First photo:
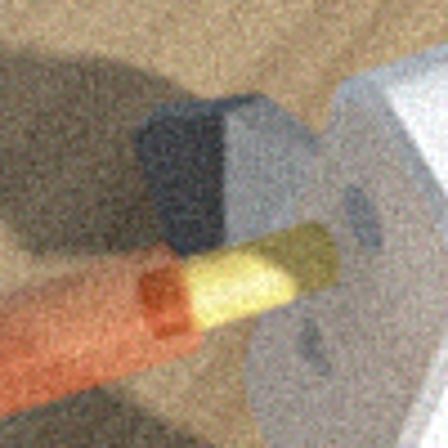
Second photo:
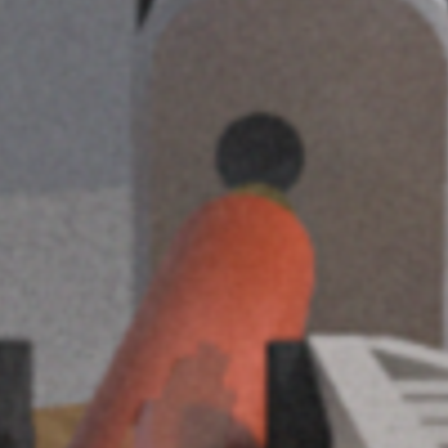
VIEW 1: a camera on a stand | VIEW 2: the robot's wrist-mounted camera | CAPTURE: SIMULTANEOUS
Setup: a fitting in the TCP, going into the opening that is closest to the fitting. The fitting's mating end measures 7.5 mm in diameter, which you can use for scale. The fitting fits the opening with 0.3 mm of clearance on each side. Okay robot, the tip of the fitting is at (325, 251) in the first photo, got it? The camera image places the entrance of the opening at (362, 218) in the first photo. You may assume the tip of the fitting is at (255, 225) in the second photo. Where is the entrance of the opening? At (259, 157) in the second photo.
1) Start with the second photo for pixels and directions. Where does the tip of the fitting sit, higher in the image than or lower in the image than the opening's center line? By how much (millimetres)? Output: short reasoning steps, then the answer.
Tip at (255, 225), opening at (259, 157)
Gap along the axis ≈ 3.2 mm
Pushed straight in, it lands at (256, 218)
Its miss has a component of 61.1 px toward the bottom of the picture
Scale that way ≈ 11.09 px/mm
Offset = 61.1 / 11.09 = 5.5 mm
Answer: 5.5 mm lower
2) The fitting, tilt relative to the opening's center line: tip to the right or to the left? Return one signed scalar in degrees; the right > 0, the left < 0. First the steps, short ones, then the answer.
Tip at (255, 225)
50 mm back along its center line: (206, 365)
If it were straight, that would be at (244, 365)
The difference has a component of 37.7 px to the left
At about 14.59 px/mm, that's 37.7 / 14.59 = 2.6 mm
Its rear end leans asin(2.6 / 50) = 3° that way, so its tip points to the right
Answer: 3
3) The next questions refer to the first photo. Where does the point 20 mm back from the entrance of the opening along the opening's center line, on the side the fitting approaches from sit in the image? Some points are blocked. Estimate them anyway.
(196, 280)
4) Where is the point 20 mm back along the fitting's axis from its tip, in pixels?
(156, 305)
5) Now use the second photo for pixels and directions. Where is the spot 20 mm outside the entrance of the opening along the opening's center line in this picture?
(256, 197)
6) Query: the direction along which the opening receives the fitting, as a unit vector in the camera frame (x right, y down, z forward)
[0.06, -0.27, 0.96]
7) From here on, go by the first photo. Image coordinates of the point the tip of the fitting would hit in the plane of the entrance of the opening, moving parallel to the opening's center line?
(351, 242)
